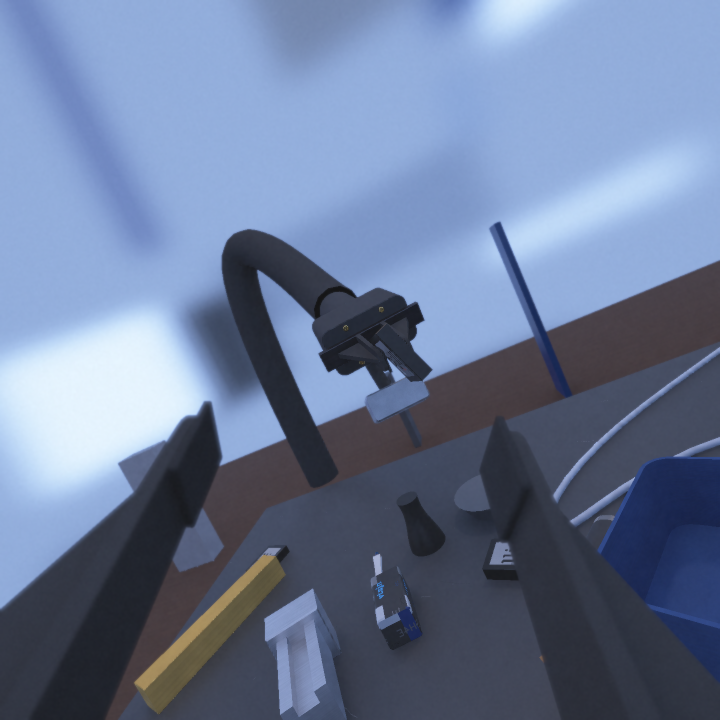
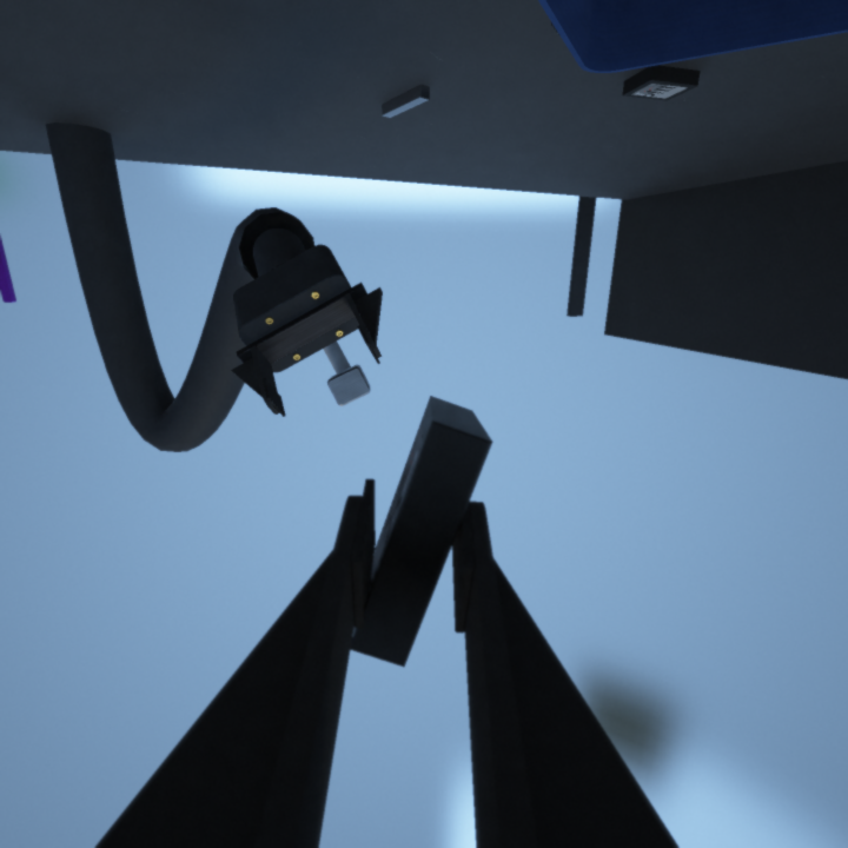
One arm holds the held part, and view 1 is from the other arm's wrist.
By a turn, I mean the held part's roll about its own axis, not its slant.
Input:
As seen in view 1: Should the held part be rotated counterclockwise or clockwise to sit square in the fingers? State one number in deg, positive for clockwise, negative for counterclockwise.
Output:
17
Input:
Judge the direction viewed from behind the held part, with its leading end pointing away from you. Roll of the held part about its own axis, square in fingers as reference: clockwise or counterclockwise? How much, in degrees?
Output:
clockwise, 17 deg
